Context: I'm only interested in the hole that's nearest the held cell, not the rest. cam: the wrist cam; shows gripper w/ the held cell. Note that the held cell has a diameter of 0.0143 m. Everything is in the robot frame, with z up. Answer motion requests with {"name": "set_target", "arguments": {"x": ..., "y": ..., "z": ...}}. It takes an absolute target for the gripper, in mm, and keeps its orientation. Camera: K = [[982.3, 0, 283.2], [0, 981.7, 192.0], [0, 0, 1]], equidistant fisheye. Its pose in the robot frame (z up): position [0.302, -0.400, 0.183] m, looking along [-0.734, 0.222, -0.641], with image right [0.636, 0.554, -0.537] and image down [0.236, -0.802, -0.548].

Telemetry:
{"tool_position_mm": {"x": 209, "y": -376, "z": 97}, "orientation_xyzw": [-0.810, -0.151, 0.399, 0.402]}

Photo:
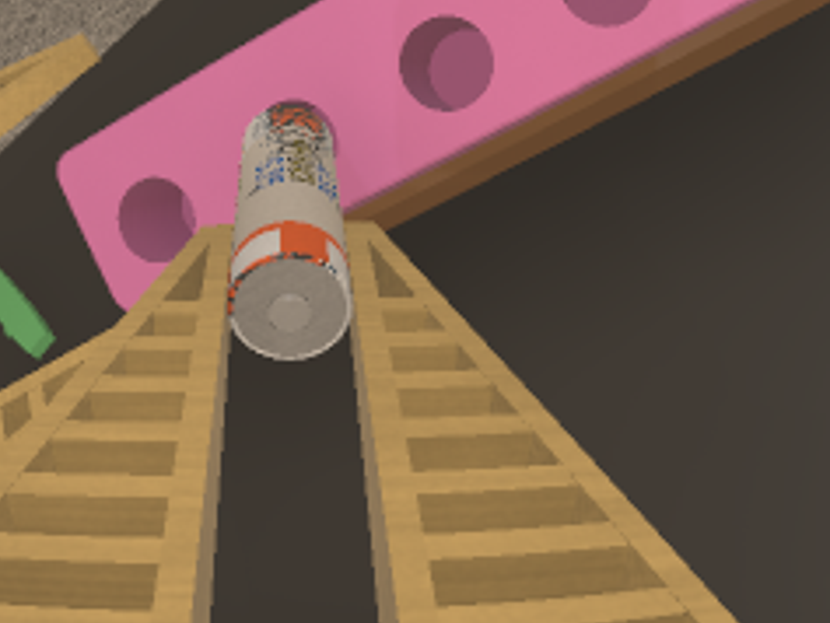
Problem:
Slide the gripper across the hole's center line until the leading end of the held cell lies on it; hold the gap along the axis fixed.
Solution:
{"name": "set_target", "arguments": {"x": 209, "y": -376, "z": 97}}
